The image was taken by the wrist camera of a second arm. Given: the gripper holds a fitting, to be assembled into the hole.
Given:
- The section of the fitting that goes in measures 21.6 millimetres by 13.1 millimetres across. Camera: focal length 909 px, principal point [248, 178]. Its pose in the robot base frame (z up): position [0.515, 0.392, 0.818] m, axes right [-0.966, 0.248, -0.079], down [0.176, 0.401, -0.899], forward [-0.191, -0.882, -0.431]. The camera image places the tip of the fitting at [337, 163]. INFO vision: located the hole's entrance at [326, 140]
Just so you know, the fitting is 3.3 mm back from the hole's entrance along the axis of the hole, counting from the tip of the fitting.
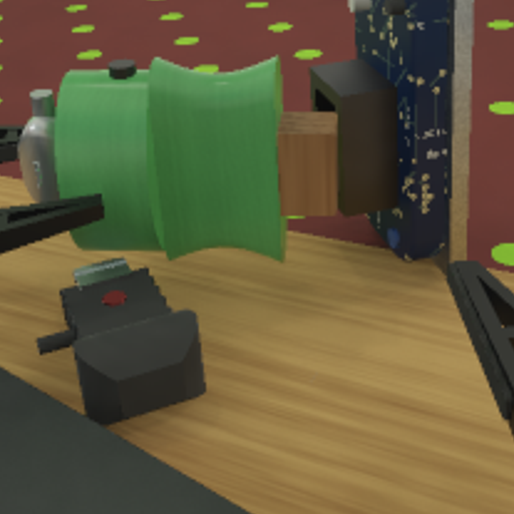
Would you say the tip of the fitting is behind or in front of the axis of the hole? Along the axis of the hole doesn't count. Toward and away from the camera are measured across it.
in front
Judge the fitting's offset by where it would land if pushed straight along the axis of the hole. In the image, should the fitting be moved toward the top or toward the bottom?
Top
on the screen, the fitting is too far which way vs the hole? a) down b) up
a
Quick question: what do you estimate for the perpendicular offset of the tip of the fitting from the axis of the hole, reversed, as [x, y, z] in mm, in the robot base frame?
[0.0, -17.4, -1.5]
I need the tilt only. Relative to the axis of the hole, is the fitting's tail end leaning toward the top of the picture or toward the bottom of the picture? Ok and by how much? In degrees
10° up
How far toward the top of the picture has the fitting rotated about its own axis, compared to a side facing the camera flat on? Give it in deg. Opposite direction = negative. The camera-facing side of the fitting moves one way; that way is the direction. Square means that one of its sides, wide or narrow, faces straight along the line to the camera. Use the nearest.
-27
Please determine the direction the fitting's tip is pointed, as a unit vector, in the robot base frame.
[-0.93, 0.37, -0.03]
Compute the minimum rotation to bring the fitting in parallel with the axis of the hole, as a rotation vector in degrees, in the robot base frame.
[0, 2, 21]
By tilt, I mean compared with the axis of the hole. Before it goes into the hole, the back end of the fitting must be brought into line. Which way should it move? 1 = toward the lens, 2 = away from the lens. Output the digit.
1
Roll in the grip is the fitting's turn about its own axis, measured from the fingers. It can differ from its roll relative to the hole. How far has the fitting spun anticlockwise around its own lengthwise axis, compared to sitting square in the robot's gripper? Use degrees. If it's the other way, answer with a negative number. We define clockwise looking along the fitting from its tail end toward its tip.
0
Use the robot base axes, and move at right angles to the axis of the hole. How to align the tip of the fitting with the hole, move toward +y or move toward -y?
-y
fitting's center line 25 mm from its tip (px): [234, 163]
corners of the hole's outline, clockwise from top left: [314, 86], [335, 107], [339, 196], [319, 171]
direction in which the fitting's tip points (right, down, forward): [0.99, 0.01, -0.13]
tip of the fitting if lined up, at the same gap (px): [314, 143]
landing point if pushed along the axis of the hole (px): [350, 161]
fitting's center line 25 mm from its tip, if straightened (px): [236, 182]
